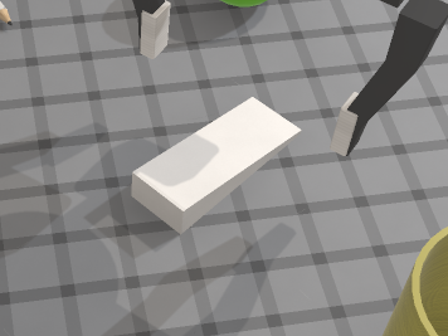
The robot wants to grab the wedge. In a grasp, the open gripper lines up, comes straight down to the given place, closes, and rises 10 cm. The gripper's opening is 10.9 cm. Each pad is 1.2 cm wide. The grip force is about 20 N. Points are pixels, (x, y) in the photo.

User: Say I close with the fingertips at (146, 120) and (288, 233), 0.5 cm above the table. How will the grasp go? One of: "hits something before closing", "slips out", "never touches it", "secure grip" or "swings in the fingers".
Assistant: secure grip
